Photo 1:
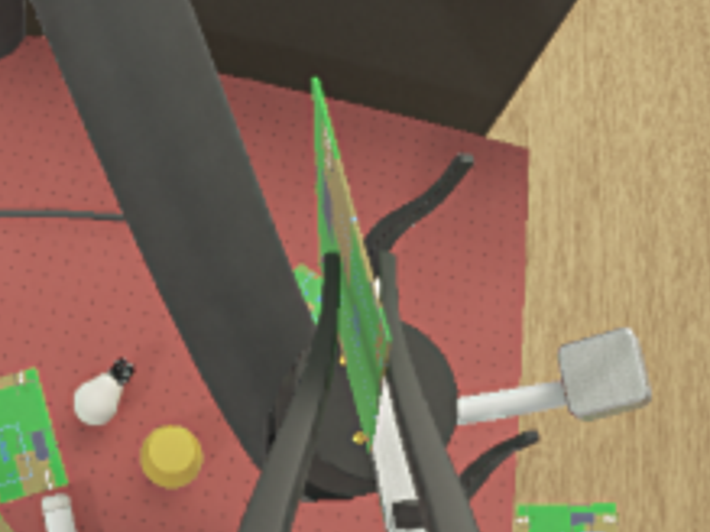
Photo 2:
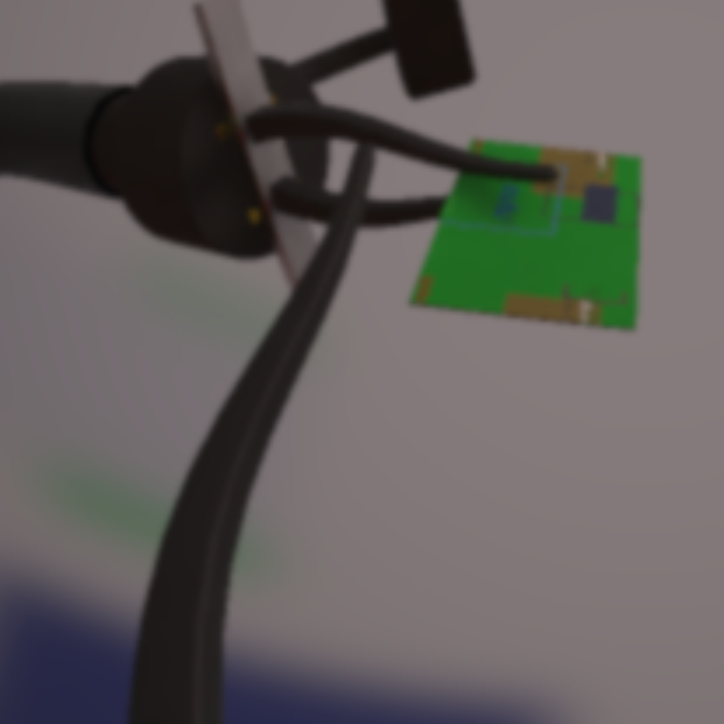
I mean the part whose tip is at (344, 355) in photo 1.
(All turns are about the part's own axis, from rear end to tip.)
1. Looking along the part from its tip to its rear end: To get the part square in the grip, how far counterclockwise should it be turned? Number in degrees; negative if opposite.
+14.8
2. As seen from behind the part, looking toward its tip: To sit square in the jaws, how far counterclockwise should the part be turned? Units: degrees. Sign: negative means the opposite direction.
-14.8
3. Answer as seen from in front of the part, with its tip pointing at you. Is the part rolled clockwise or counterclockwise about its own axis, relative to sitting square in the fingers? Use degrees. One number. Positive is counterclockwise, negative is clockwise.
-14.8
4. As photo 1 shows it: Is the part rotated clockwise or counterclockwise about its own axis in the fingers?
Counterclockwise
